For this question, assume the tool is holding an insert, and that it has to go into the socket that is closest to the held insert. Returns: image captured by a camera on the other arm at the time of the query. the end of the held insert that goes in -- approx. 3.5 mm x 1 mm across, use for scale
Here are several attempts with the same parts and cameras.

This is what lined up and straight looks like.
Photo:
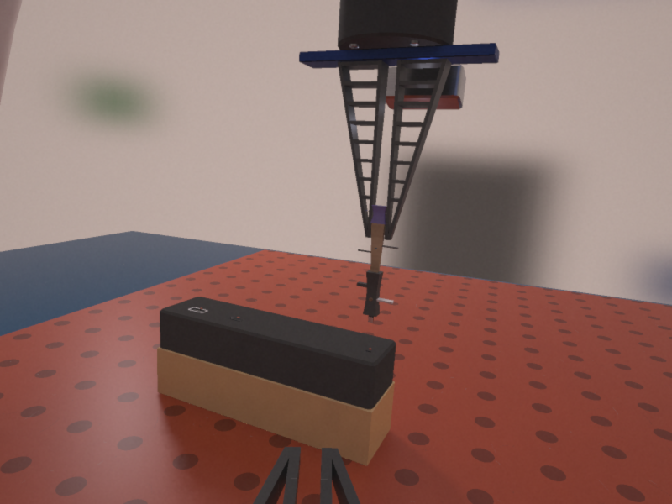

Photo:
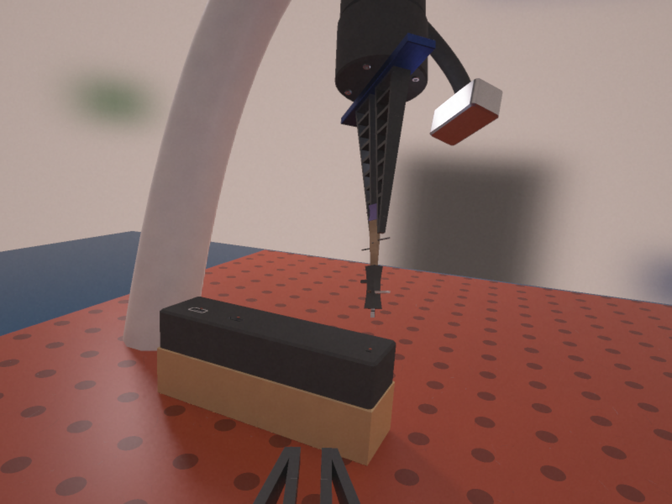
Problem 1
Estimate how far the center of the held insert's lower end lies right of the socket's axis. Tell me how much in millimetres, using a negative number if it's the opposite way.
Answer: 1.0

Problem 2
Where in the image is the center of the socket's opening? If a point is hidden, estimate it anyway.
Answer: (368, 351)

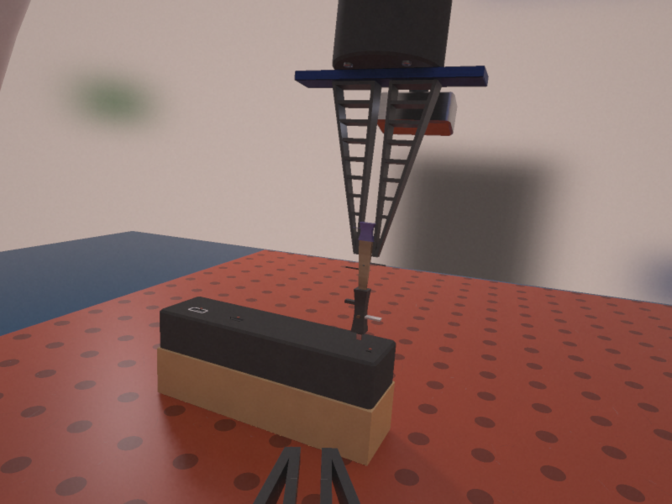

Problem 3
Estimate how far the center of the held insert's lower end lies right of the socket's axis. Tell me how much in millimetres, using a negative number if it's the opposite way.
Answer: -6.7

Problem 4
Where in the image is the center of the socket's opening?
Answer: (368, 351)

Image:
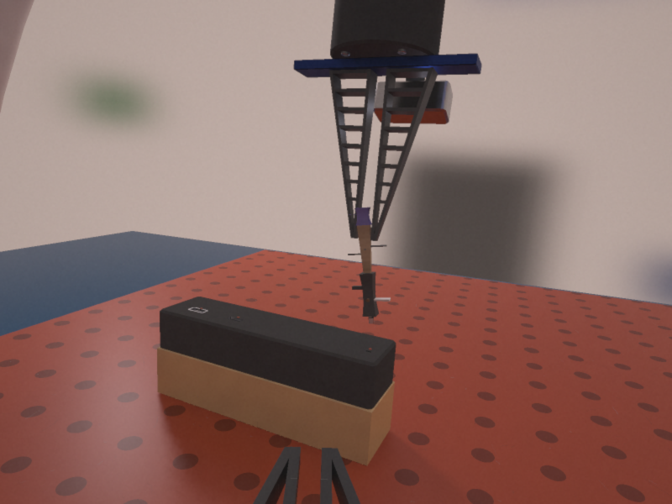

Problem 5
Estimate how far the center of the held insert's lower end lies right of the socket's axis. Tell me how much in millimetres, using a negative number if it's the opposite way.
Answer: 0.6

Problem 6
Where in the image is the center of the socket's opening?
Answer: (368, 351)

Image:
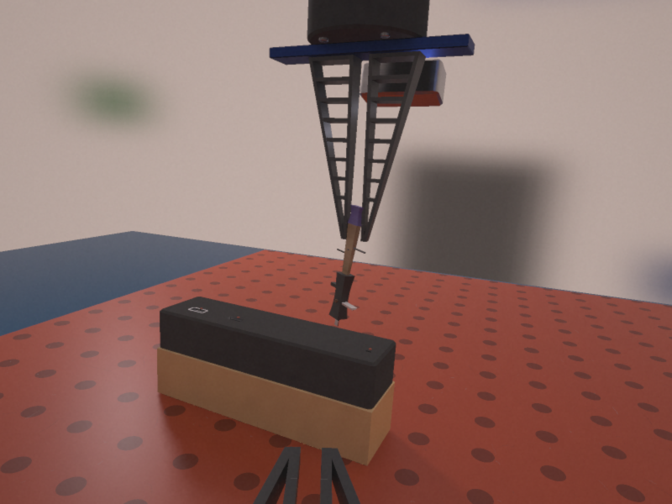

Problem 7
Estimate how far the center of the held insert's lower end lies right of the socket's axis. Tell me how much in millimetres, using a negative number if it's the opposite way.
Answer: -21.2

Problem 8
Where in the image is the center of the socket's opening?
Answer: (368, 351)

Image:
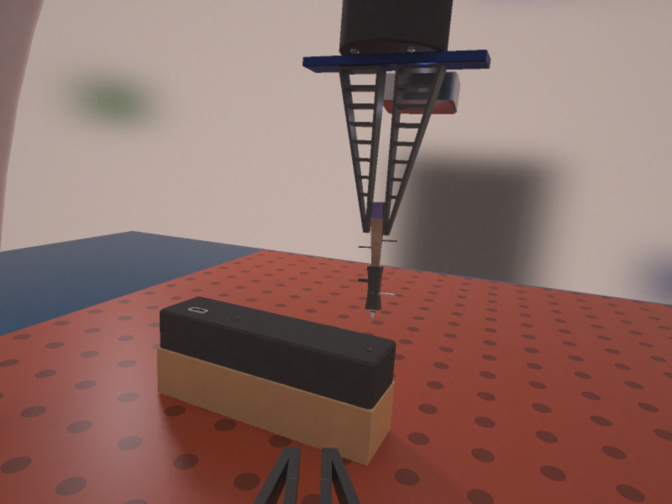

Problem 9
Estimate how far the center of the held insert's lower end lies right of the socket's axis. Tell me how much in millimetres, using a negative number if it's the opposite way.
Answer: 1.1

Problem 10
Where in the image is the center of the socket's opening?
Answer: (368, 351)

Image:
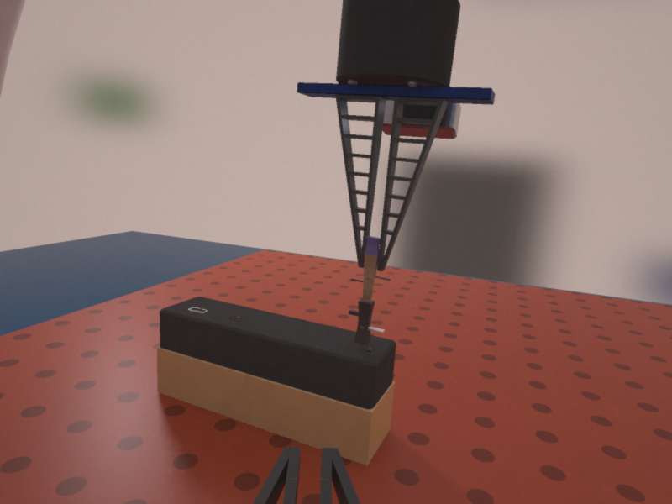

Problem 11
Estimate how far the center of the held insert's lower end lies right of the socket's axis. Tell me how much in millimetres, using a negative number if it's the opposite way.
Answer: -4.6

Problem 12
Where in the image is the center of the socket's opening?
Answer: (368, 351)

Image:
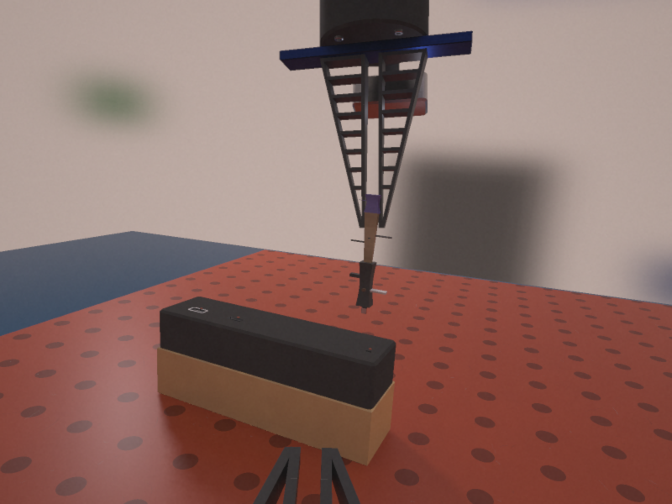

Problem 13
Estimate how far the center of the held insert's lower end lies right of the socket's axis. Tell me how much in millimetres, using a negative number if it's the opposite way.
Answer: -4.8

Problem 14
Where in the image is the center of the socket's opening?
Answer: (368, 351)
